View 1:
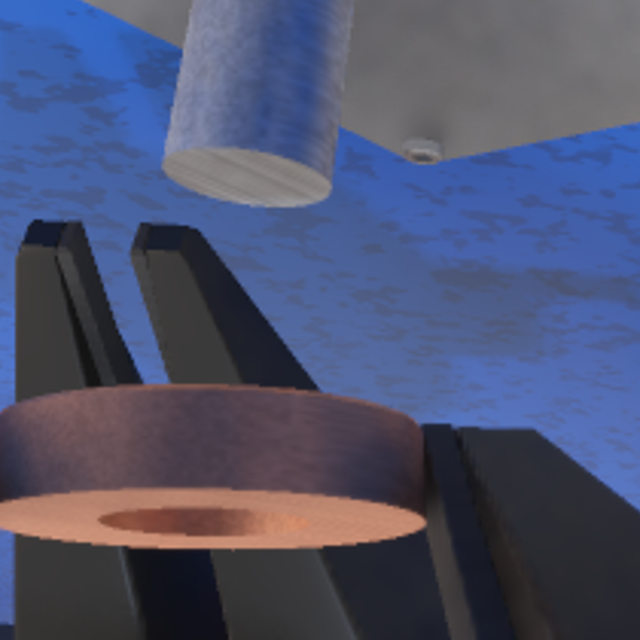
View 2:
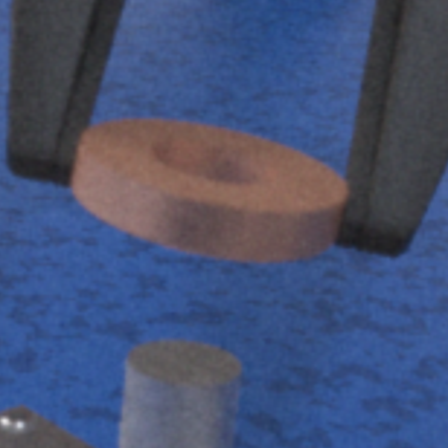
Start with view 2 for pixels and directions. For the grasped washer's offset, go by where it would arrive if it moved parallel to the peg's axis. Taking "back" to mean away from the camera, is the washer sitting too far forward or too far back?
too far back

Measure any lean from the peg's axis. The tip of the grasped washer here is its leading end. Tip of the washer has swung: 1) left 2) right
1
